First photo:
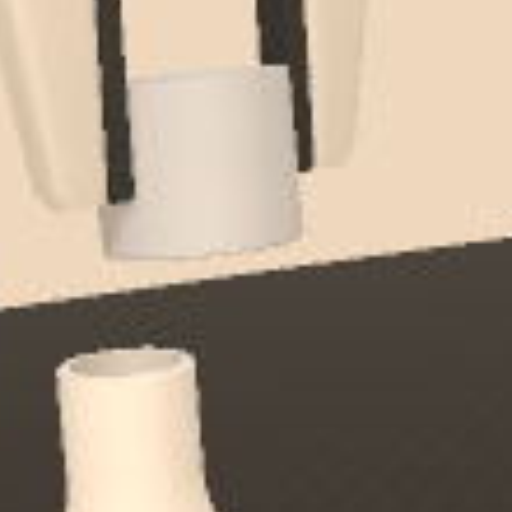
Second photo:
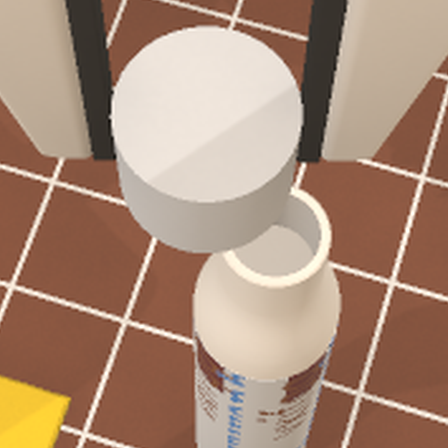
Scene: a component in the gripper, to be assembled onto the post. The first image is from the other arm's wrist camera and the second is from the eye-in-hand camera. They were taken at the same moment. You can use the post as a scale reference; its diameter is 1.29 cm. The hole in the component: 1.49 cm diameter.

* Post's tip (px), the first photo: (125,363)
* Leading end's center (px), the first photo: (203,244)
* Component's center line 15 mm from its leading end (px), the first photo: (187,84)
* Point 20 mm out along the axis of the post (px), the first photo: (107,149)
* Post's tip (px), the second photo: (275,233)
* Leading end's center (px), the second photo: (206,172)
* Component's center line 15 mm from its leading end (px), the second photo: (206,115)
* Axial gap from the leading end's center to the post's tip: 10 mm
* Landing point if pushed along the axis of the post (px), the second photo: (206,208)
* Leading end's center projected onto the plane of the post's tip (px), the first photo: (211,350)
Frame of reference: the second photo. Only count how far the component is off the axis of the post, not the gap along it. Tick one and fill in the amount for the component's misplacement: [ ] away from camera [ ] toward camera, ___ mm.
Away from camera, 3 mm
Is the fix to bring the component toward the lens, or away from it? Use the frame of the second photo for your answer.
Toward the lens, 3 mm.
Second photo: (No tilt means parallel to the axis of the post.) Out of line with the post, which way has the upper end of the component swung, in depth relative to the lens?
Toward the lens
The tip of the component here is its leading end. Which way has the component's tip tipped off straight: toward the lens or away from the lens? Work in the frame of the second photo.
Away from the lens, by 2.6°.
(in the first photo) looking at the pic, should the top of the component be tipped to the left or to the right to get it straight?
right
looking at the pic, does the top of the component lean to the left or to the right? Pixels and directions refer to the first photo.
left
